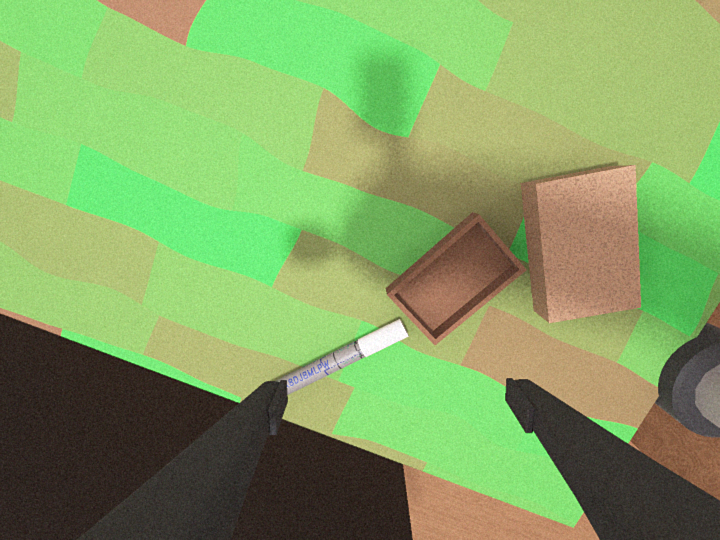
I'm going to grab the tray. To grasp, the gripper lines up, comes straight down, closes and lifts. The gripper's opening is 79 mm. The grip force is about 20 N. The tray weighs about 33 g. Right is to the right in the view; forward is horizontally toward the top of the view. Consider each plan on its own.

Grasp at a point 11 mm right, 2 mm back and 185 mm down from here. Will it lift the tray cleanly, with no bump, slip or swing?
Yes

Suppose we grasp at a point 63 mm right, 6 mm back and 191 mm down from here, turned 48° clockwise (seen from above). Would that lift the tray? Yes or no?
Yes

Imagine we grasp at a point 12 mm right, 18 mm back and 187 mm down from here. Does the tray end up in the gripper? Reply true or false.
true
